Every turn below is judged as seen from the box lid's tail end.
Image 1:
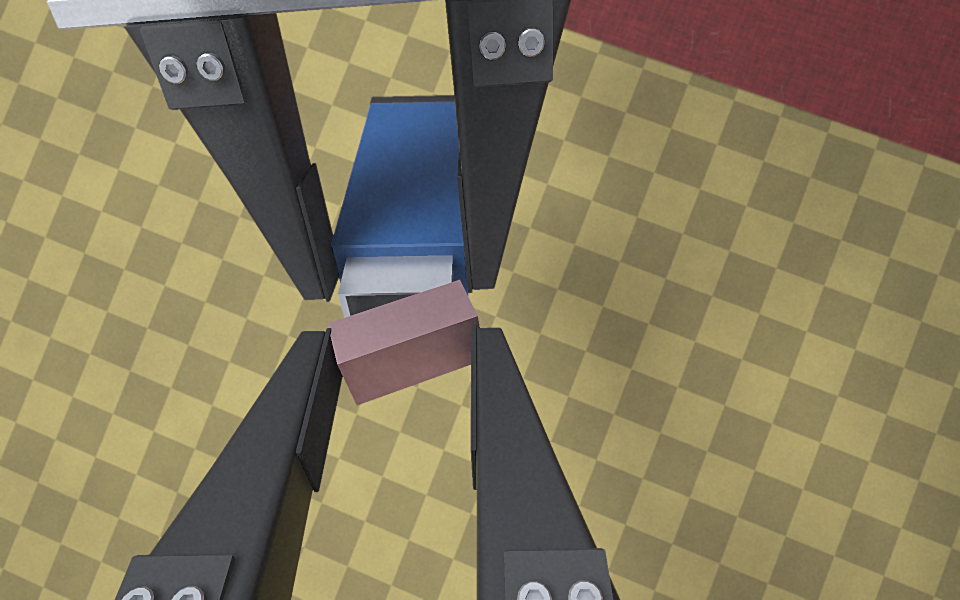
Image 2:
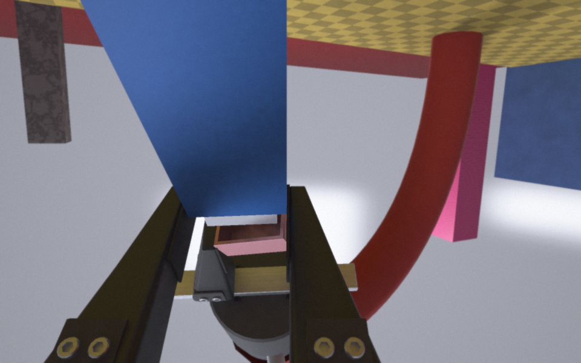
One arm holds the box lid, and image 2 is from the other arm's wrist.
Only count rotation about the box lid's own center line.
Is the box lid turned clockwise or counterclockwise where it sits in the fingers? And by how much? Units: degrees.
Counterclockwise, 5 deg
